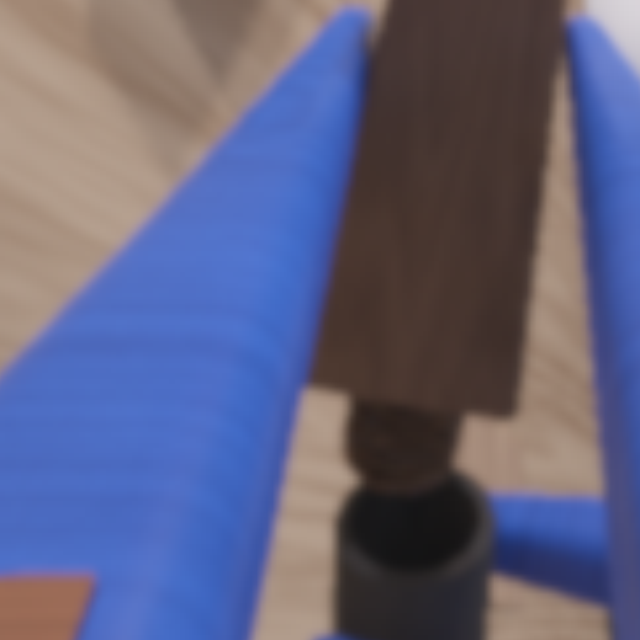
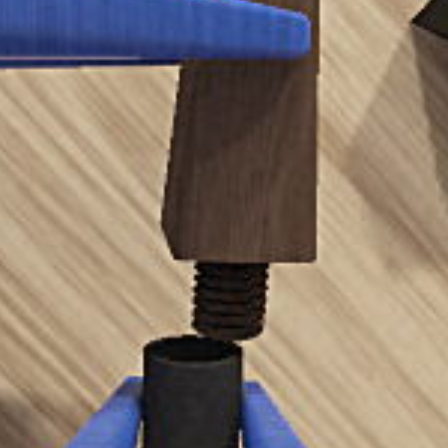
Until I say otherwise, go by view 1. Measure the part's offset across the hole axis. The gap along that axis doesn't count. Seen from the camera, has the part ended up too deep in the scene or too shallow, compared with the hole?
Too deep
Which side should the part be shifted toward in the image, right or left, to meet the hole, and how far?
Right, 2.5 mm
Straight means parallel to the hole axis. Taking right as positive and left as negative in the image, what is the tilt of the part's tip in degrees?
-6°
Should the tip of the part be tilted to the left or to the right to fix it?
The tip should be tilted to the right.
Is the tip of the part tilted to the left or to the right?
The tip is tilted to the left.
